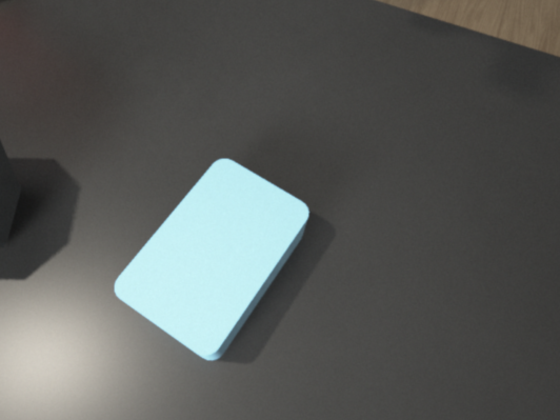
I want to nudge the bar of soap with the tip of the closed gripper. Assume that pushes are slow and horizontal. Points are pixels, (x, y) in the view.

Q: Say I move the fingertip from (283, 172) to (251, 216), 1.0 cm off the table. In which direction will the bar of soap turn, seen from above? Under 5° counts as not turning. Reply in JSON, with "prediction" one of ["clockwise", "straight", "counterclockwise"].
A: {"prediction": "straight"}
